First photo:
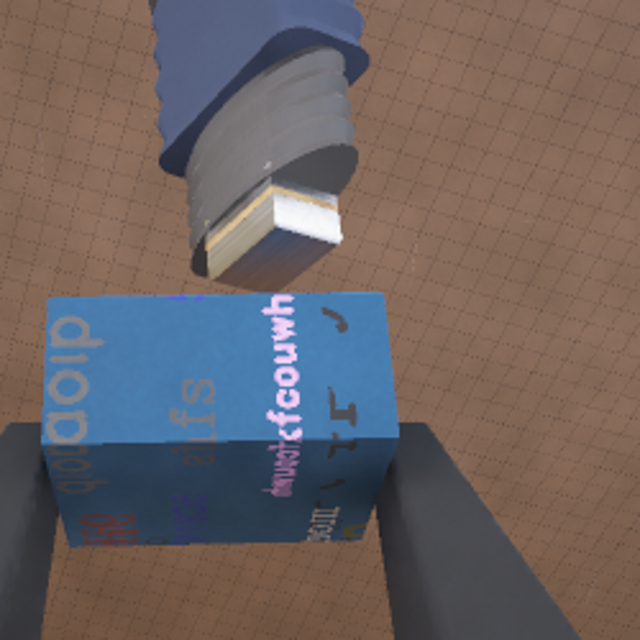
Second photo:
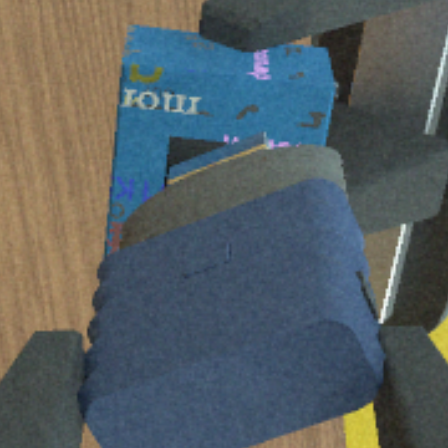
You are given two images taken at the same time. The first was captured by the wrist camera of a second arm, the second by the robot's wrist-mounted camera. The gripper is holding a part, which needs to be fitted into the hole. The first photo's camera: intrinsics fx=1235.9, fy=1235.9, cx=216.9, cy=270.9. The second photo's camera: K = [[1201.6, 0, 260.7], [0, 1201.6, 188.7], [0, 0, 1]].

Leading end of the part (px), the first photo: (274, 263)
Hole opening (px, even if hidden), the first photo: (228, 359)
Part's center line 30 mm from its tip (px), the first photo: (253, 59)
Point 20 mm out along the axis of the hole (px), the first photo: (222, 208)
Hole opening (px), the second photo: (215, 171)
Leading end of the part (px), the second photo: (229, 174)
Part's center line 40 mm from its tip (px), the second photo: (230, 355)
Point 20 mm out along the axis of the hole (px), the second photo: (214, 239)
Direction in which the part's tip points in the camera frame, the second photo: [-0.03, -0.50, 0.87]
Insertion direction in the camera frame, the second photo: [-0.03, -0.47, 0.88]
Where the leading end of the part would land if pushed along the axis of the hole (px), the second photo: (229, 137)
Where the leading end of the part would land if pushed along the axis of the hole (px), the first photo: (279, 353)
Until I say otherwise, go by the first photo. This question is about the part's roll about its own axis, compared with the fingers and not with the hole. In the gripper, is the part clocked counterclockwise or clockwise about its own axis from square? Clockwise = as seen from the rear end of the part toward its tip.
Counterclockwise
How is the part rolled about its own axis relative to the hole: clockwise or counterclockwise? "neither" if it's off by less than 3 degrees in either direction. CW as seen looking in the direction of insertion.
Counterclockwise
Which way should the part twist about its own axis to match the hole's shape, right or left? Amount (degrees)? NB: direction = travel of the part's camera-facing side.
Left, 31 degrees
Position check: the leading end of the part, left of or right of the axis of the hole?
Right
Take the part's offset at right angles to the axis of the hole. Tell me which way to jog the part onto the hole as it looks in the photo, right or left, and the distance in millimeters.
Left, 6 millimeters
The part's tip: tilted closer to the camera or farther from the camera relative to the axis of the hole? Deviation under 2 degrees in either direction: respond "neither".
neither
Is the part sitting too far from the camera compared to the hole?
No
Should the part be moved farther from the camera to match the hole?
Yes
